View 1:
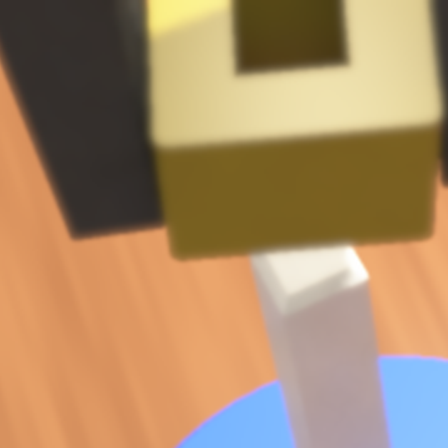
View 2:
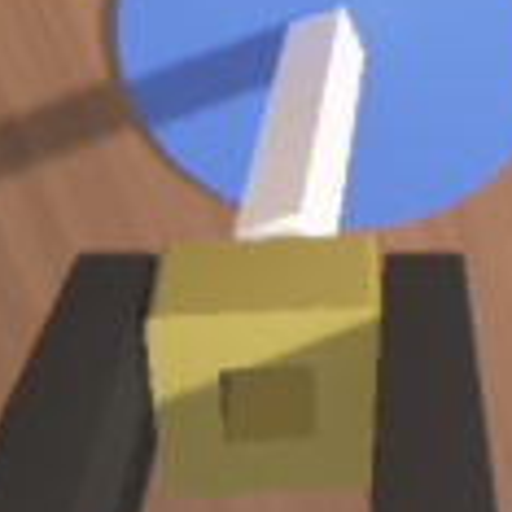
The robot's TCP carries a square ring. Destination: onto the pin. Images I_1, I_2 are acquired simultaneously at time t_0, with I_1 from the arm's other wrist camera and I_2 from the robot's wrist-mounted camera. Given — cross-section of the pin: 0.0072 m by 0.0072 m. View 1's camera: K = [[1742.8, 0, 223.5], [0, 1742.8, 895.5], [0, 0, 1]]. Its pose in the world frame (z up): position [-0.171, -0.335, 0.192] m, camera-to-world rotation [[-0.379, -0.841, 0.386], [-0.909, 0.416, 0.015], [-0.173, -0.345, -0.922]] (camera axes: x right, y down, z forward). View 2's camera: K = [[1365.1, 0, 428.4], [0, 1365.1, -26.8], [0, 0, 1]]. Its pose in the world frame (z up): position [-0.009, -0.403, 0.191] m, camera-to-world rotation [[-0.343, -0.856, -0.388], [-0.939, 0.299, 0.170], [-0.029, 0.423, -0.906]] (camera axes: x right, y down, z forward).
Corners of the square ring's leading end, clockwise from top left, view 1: [163, 69], [413, 46], [435, 242], [170, 265]
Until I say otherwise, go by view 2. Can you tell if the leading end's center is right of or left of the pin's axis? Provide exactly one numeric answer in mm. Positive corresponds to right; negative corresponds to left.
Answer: 0.5
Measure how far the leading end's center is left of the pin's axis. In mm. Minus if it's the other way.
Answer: -0.5
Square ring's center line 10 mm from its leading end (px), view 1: [289, 38]
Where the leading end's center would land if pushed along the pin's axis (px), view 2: [286, 253]
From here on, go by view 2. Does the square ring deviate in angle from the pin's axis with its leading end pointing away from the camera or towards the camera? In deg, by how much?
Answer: 3° away
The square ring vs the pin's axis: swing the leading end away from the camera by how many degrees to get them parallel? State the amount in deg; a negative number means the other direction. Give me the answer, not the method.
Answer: -3
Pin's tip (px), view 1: [305, 257]
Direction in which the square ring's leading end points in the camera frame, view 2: [-0.07, -0.40, 0.92]
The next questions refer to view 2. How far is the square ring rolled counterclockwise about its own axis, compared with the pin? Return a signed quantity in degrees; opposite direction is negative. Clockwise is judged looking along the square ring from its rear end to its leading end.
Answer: -20
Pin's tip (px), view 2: [280, 257]
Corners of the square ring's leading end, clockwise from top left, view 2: [159, 239], [374, 230], [377, 399], [175, 410]
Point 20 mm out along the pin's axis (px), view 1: [267, 53]
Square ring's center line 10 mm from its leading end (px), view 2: [268, 398]
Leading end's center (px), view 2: [272, 322]
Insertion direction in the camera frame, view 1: [0.17, 0.35, 0.92]
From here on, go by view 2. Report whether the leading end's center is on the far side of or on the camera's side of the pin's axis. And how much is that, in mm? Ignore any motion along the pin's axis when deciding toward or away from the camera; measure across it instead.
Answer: 0.6 mm to the camera's side
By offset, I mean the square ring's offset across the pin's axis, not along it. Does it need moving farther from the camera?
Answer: Yes.
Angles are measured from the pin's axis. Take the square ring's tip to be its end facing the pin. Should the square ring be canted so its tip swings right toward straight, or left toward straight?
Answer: Right
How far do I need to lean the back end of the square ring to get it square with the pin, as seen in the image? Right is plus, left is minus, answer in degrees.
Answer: -5°
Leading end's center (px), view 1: [294, 153]
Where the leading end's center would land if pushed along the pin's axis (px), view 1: [312, 250]
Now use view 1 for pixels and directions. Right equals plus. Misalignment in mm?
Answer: 0.6 mm
